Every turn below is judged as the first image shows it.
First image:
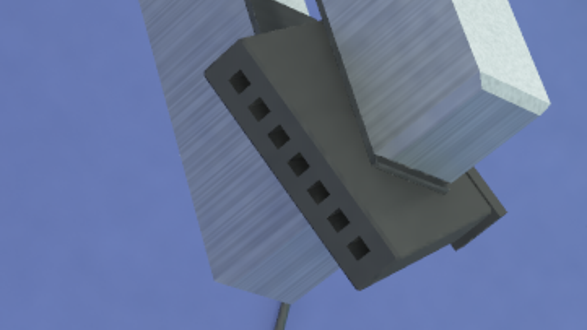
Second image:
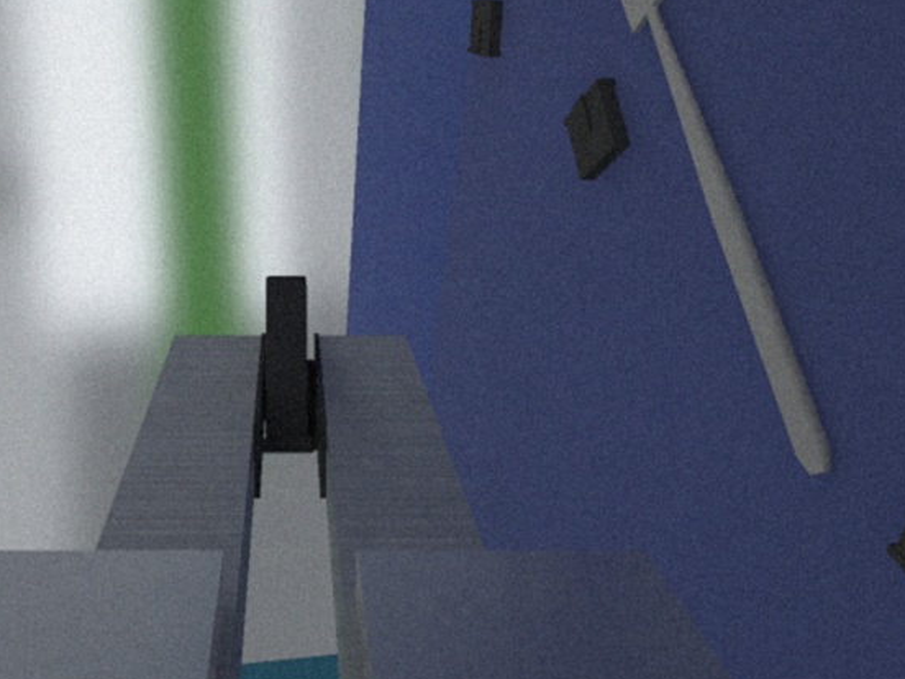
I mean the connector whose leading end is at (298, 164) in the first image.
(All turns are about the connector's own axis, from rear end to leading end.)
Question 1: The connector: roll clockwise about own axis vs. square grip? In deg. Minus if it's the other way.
-1
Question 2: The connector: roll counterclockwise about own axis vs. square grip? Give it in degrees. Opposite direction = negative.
1
